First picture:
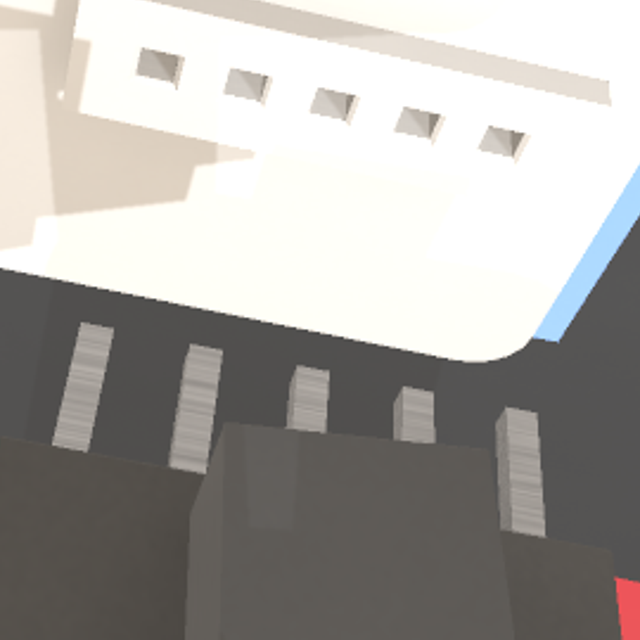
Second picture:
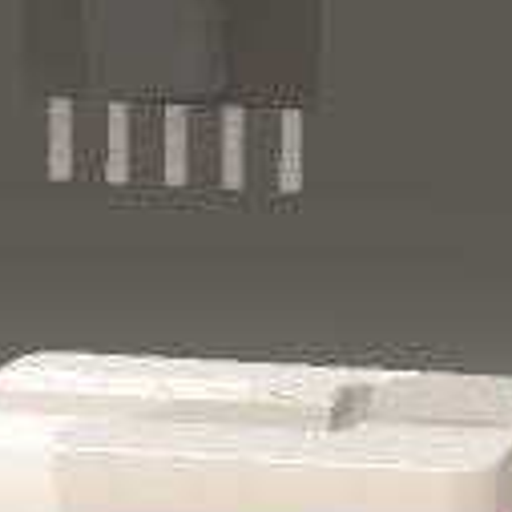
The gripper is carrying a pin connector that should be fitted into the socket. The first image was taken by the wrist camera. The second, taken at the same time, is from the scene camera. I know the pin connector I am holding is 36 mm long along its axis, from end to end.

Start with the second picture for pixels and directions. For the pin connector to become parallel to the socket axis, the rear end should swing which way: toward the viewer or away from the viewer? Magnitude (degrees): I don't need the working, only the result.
0°
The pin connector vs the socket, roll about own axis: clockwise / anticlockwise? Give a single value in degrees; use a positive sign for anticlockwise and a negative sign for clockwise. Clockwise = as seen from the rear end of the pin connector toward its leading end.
0
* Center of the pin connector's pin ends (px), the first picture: (309, 377)
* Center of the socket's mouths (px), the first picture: (331, 107)
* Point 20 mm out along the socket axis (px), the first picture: (317, 288)
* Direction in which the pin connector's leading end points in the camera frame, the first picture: [0.06, -0.65, 0.75]
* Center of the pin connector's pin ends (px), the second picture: (175, 184)
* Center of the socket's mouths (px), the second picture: (173, 386)
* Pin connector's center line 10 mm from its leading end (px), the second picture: (176, 111)
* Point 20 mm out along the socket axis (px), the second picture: (174, 242)
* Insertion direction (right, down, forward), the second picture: [-0.03, 0.98, 0.19]
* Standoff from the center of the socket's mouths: 28.1 mm
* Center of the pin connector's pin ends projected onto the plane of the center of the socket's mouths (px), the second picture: (173, 387)
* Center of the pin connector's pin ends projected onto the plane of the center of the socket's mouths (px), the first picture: (331, 107)
